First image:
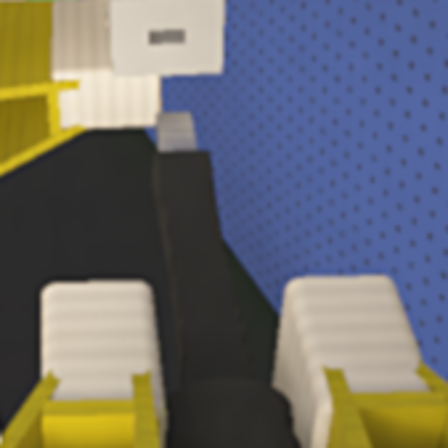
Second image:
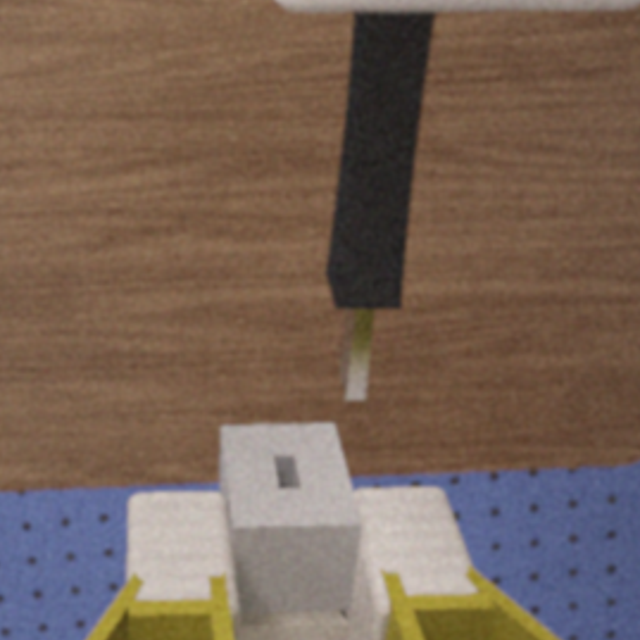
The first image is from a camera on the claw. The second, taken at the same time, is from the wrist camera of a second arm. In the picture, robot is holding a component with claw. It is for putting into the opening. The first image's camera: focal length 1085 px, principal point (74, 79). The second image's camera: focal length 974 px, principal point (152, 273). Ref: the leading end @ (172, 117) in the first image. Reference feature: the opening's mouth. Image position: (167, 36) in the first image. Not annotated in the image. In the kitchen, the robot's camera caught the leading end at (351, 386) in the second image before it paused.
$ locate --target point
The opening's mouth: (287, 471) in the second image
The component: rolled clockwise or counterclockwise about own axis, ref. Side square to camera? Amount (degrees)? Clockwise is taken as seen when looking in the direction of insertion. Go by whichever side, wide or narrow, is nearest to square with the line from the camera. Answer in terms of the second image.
13° counterclockwise

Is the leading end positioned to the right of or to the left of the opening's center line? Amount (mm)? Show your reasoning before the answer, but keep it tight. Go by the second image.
Leading end at (351, 386), opening at (287, 471)
Gap along the axis ≈ 10.2 mm
Pushed straight in, it lands at (341, 473)
Its miss has a component of 54.6 px right
Scale that way ≈ 10.78 px/mm
Offset = 54.6 / 10.78 = 5.1 mm
Final answer: 5.1 mm right

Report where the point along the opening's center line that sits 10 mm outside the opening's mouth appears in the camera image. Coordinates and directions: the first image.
(175, 80)

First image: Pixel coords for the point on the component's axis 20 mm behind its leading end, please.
(190, 228)

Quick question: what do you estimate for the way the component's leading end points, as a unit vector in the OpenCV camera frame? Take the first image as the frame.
[-0.02, -0.55, 0.84]

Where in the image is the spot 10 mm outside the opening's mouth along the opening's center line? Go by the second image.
(293, 386)

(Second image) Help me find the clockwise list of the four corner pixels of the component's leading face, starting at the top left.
(339, 372), (356, 372), (364, 400), (346, 400)

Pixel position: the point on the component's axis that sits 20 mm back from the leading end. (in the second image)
(374, 181)

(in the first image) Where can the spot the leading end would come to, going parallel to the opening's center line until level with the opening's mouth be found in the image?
(164, 71)

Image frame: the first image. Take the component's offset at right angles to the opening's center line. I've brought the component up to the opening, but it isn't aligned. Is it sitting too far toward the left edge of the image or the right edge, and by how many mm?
The left edge, 1.0 mm

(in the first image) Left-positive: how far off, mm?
1.0 mm
